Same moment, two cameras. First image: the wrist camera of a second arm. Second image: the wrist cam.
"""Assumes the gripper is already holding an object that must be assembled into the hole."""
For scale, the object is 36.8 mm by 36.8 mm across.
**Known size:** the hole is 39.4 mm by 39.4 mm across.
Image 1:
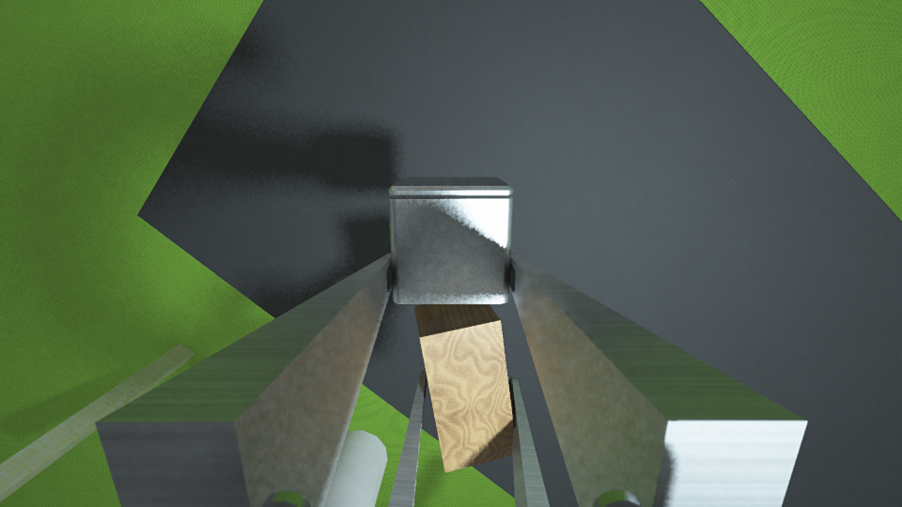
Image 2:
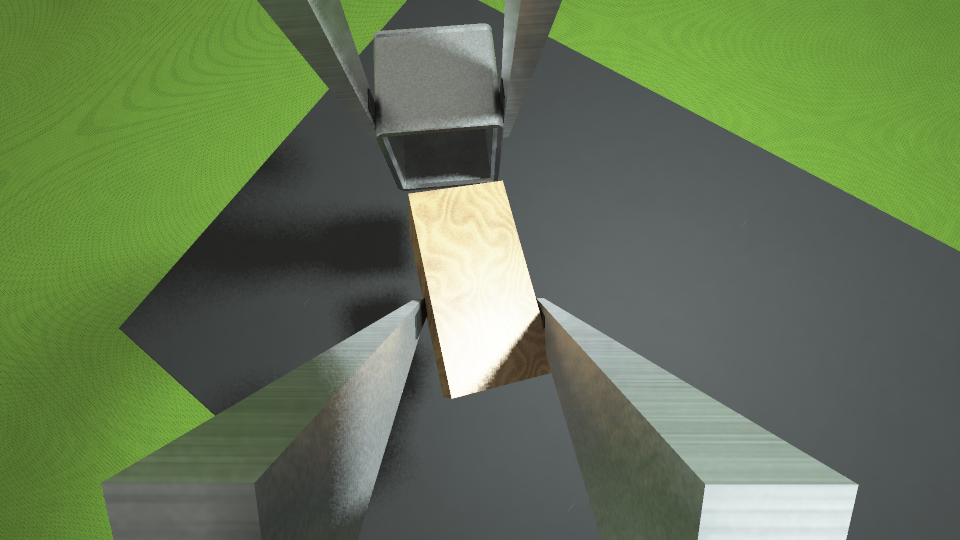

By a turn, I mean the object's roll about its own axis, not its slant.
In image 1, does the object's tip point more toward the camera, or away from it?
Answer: Toward
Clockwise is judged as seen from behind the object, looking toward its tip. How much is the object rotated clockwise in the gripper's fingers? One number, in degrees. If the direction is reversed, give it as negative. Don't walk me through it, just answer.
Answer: 9
